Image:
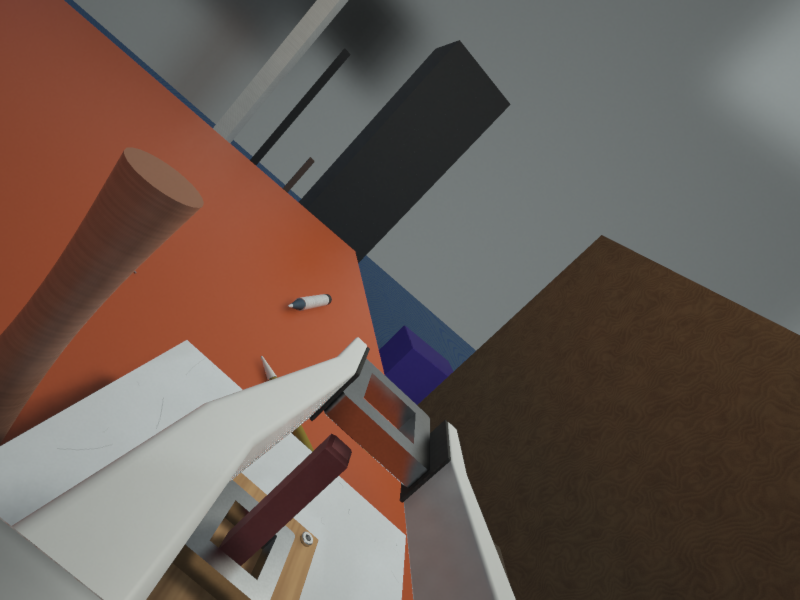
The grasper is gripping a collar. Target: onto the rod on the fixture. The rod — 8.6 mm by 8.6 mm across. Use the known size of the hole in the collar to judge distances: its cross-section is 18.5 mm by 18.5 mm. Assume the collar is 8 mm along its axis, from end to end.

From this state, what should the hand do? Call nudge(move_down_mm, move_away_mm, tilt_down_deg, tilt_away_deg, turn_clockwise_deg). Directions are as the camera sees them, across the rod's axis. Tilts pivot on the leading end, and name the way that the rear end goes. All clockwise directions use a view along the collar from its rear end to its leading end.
nudge(-1.1, -0.1, 0, 0, 0)
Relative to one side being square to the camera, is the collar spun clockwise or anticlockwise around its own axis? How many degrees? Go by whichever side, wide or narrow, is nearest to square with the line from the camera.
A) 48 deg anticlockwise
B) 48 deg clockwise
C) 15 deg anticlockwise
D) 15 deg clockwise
C
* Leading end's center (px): [373, 423]
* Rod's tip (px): [341, 447]
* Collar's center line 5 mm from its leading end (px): [385, 412]
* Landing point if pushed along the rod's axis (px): [344, 450]
